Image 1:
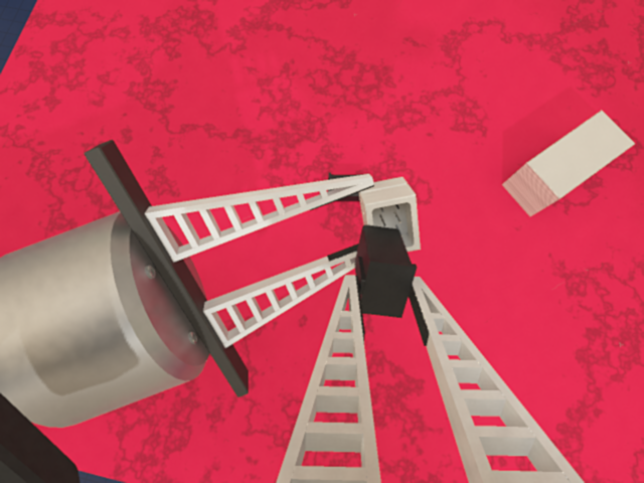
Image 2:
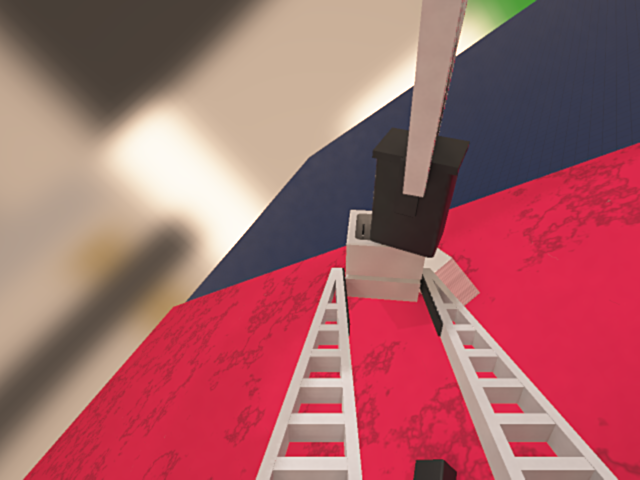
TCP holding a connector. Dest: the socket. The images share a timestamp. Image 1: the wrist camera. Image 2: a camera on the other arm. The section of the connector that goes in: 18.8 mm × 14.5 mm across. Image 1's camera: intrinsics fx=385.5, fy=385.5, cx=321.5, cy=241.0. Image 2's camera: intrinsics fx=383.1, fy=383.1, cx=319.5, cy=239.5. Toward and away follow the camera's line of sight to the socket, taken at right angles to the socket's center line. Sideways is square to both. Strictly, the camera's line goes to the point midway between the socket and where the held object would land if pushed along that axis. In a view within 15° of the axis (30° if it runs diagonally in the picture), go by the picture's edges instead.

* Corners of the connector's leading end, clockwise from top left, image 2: (384, 214), (444, 230), (432, 260), (367, 241)
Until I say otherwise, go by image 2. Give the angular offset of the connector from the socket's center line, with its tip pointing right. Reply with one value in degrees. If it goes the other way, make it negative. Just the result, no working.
-1
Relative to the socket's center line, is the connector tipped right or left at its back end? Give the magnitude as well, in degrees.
1° right
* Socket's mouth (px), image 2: (386, 227)
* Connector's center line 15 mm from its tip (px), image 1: (381, 268)
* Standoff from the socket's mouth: 3 mm
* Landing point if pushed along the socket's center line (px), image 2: (405, 243)
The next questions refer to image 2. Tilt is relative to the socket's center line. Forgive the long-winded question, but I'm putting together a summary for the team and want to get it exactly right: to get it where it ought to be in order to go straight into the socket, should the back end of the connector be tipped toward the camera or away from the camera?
Away
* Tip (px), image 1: (376, 248)
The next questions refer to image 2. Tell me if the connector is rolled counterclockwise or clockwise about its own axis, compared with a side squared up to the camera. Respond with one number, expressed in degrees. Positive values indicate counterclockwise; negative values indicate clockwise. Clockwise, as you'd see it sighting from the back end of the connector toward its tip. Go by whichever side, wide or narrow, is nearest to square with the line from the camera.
-11
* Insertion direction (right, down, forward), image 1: [-0.03, -0.45, 0.89]
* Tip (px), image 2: (406, 235)
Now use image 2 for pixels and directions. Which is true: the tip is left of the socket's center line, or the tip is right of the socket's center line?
Right
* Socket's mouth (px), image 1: (393, 228)
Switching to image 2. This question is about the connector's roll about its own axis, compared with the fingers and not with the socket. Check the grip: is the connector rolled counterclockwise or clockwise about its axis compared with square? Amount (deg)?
7° clockwise
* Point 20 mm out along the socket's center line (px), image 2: (392, 169)
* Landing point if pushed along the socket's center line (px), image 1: (375, 244)
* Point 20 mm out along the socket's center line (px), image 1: (405, 252)
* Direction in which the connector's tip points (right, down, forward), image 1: [0.01, -0.47, 0.88]
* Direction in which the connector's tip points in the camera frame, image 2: [0.01, 0.77, 0.64]
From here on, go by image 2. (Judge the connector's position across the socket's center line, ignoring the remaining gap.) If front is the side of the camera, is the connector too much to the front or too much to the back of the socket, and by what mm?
Too much to the front, 7 mm.
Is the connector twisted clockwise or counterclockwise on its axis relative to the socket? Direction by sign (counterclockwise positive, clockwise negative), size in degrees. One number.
-19
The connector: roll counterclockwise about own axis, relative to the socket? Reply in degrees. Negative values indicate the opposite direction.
-19
